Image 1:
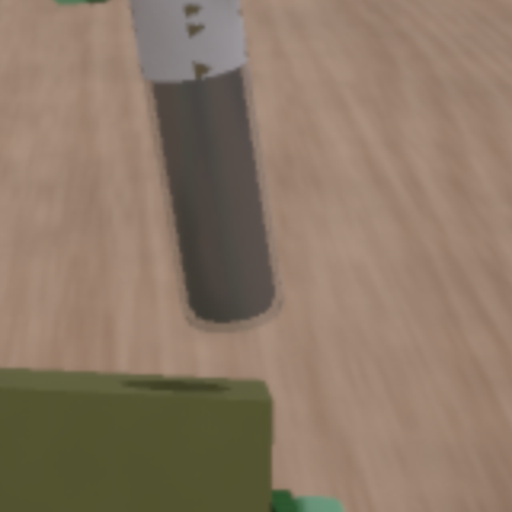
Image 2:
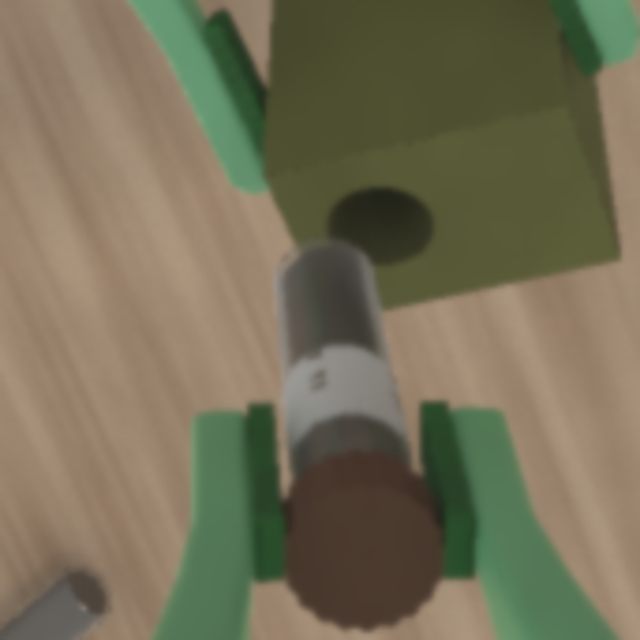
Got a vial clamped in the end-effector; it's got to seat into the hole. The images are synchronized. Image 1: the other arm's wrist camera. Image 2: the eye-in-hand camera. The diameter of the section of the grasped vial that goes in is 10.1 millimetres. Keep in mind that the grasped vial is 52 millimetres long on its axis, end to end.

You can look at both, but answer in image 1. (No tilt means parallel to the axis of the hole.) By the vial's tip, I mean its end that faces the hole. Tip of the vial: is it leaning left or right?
Right.
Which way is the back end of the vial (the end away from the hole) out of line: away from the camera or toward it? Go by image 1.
Toward it
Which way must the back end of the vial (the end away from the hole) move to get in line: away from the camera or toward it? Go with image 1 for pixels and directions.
Away from the camera
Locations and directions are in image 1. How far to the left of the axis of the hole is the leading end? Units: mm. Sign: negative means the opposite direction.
-5.5
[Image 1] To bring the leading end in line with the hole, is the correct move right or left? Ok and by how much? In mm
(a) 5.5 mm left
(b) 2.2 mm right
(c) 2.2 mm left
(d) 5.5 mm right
a
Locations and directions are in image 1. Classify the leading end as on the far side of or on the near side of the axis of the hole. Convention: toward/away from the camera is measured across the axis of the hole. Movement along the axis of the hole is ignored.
Near side
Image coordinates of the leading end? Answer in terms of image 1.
(234, 314)
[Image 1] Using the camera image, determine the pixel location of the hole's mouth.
(175, 386)
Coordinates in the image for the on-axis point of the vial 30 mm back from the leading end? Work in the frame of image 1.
(187, 19)
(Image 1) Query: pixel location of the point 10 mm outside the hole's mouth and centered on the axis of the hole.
(179, 284)
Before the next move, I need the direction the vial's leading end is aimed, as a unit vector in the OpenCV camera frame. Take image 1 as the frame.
[0.18, 0.95, 0.24]
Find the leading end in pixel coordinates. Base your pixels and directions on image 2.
(323, 280)
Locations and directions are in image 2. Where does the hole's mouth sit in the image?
(380, 227)
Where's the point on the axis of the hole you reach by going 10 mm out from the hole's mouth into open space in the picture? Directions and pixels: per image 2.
(381, 298)
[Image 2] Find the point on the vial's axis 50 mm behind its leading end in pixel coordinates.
(362, 545)
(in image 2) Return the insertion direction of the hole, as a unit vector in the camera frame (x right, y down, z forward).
[0.06, -0.60, 0.80]
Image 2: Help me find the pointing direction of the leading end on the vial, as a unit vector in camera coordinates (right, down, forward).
[0.01, -0.27, 0.96]
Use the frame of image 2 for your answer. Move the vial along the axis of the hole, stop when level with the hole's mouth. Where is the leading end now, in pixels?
(324, 228)
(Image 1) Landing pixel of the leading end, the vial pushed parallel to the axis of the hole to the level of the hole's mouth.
(232, 390)
